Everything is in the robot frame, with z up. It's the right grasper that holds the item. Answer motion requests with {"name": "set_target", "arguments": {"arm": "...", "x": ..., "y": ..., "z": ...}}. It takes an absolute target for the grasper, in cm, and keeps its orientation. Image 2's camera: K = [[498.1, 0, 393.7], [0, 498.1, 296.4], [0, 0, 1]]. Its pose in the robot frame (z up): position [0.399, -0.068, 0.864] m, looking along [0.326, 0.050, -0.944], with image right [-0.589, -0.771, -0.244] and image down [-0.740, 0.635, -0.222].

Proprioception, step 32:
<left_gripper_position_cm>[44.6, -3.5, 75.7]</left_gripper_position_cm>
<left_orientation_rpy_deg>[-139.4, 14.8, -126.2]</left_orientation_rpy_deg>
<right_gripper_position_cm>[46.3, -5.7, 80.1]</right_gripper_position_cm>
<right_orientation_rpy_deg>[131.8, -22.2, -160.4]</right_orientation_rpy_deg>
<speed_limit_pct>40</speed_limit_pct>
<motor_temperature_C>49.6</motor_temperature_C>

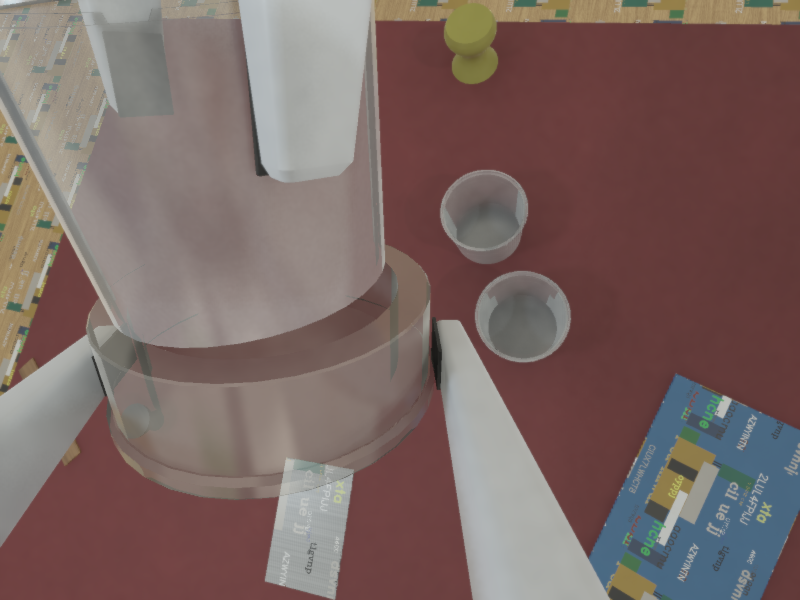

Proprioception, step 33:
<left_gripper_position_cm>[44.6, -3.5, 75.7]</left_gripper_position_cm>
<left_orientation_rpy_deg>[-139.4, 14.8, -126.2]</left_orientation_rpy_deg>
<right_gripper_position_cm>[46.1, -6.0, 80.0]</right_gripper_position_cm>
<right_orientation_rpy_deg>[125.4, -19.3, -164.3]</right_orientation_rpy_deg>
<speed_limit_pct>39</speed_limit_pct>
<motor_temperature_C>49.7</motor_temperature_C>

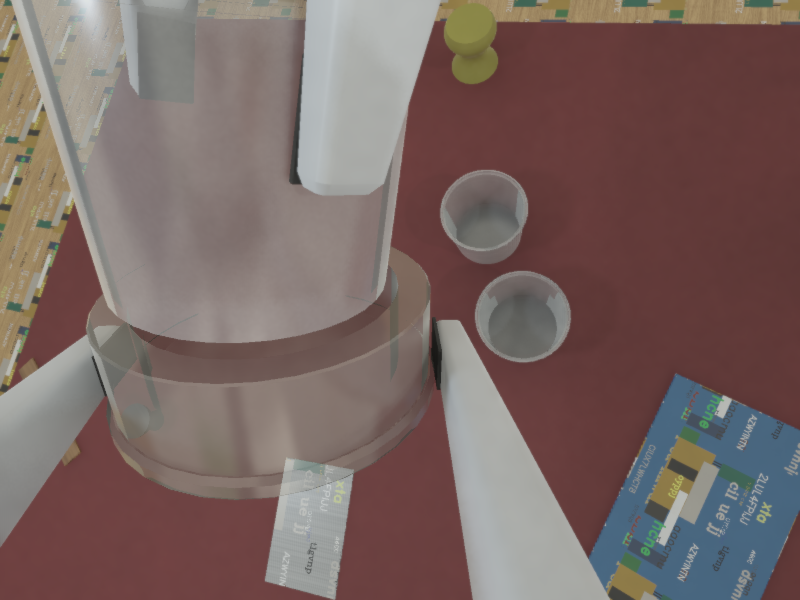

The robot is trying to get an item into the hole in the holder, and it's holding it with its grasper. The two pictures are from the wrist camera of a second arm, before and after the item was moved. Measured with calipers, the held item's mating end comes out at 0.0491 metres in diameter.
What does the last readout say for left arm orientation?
[-139.4, 14.8, -126.2]
